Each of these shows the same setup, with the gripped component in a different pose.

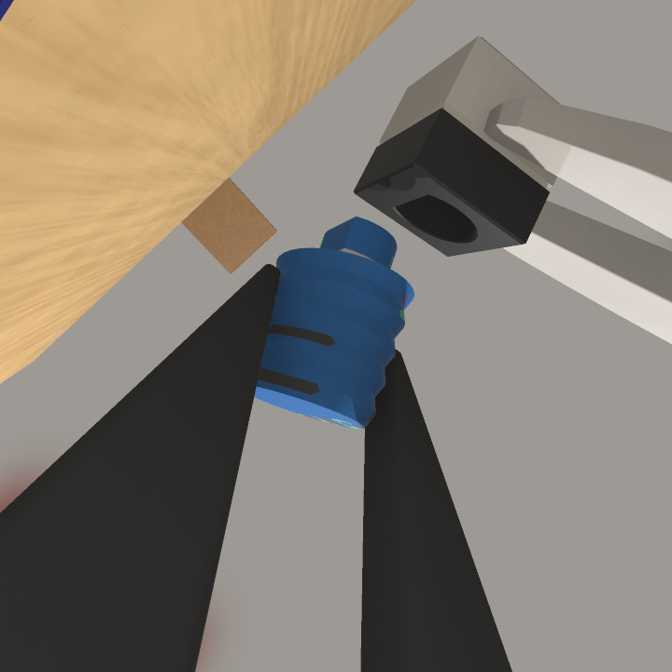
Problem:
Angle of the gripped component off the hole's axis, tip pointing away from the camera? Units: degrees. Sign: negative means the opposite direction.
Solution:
4.4

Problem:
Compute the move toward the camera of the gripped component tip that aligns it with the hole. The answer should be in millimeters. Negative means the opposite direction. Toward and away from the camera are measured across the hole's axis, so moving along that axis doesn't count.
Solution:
1

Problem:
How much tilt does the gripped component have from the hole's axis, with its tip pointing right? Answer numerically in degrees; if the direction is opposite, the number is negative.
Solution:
-7.3
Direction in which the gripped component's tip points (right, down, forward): [0.32, -0.92, 0.22]

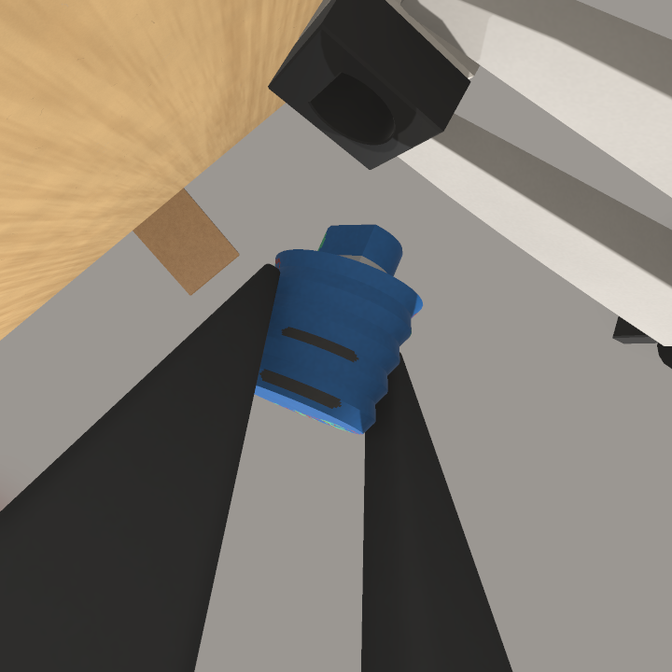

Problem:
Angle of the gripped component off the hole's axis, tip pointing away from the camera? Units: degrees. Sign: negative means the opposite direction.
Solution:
-0.4

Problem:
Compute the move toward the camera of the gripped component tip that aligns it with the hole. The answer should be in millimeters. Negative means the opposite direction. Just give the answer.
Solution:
9

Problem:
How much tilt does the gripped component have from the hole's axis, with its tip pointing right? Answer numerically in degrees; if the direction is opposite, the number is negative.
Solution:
-5.0
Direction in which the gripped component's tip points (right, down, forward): [0.39, -0.90, 0.20]

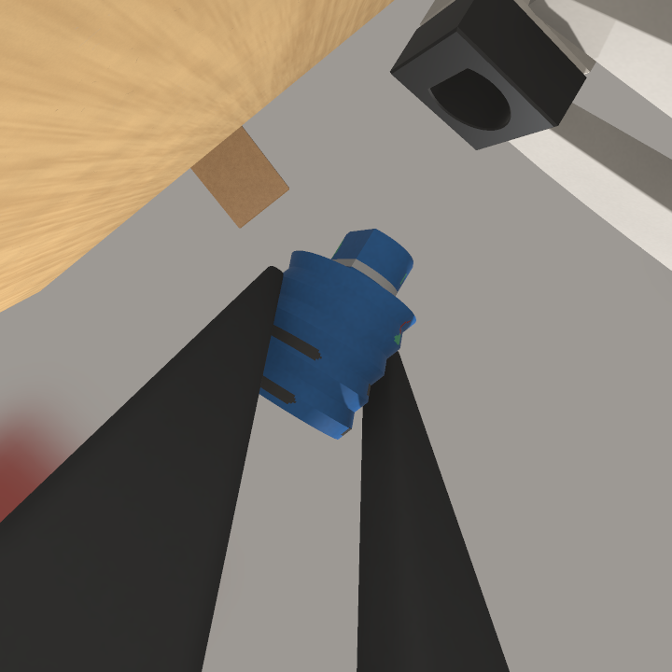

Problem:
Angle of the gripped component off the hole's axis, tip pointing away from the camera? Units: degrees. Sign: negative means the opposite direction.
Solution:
0.0

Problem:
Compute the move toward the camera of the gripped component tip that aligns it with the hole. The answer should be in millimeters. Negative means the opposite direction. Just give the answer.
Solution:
0

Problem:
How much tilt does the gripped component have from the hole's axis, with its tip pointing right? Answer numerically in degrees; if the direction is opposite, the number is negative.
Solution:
0.0
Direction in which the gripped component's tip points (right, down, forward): [0.52, -0.85, 0.09]

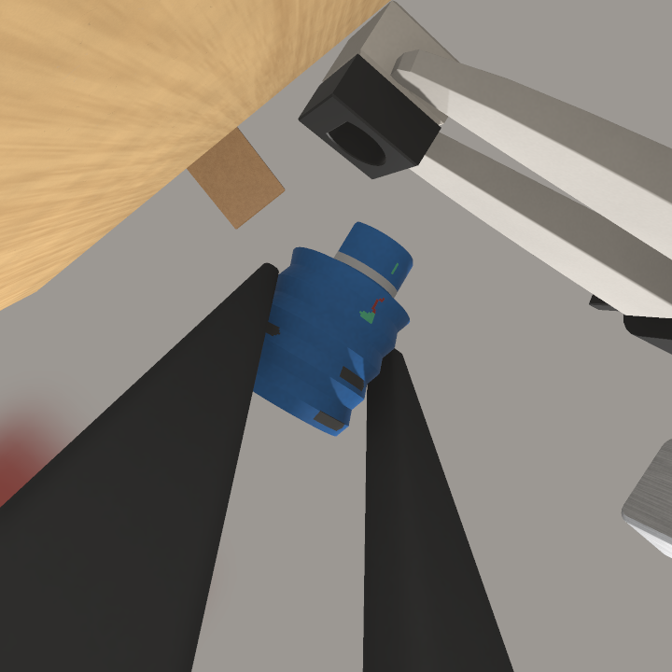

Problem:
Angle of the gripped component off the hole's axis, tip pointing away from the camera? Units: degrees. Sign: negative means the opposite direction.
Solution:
-0.2

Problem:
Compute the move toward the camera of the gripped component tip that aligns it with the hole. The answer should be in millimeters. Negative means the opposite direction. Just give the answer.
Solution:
-31

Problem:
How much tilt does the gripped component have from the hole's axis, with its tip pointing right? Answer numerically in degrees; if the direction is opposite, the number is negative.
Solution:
-0.6
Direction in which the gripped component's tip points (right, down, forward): [0.51, -0.86, 0.09]

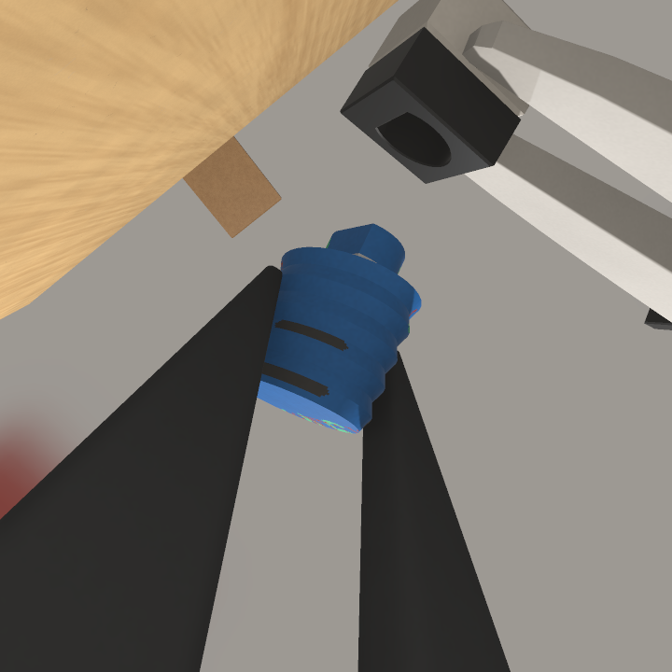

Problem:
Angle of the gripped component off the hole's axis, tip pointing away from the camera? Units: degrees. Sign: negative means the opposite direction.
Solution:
8.6

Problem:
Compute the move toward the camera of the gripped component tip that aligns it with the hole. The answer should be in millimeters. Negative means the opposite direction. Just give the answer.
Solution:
-4

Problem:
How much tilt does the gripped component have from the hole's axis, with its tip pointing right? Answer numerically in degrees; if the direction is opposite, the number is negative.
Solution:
-5.2
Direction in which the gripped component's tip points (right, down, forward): [0.41, -0.87, 0.25]

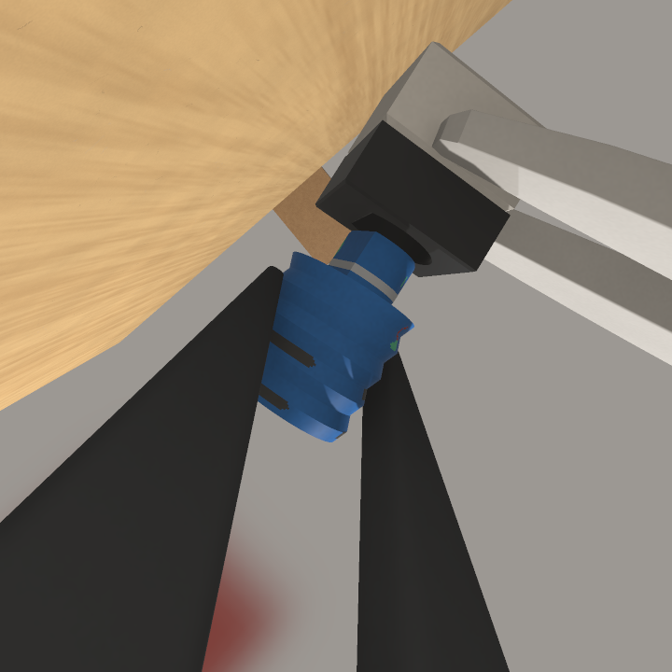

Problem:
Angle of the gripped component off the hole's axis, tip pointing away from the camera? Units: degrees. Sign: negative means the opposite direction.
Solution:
-2.7

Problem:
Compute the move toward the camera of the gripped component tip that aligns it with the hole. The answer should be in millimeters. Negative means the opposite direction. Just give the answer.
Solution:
4

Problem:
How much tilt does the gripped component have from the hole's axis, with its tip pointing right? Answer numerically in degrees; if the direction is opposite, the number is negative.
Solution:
1.0
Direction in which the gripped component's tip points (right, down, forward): [0.54, -0.84, 0.02]

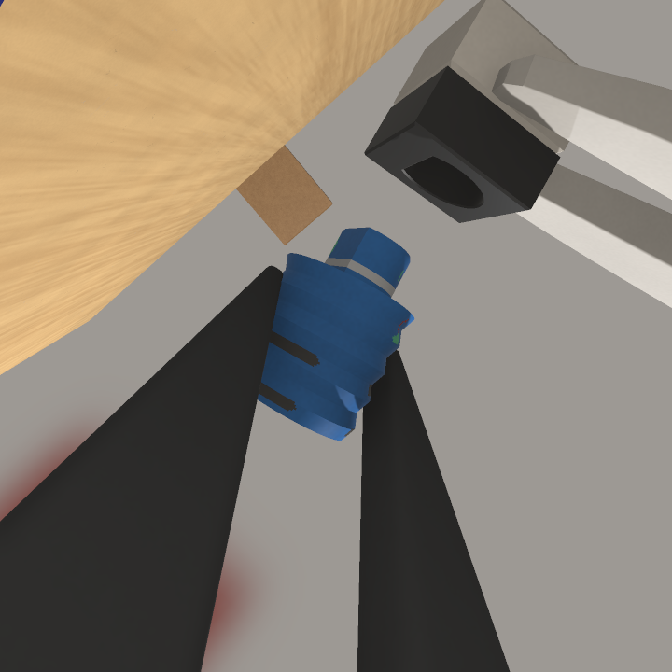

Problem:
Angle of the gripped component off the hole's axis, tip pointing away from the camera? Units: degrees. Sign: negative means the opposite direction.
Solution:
-1.7

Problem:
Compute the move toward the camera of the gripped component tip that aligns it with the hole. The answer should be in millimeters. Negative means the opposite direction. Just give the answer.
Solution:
0

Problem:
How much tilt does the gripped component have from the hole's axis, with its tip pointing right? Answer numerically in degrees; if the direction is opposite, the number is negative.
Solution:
-1.4
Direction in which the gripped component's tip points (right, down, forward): [0.48, -0.88, 0.04]
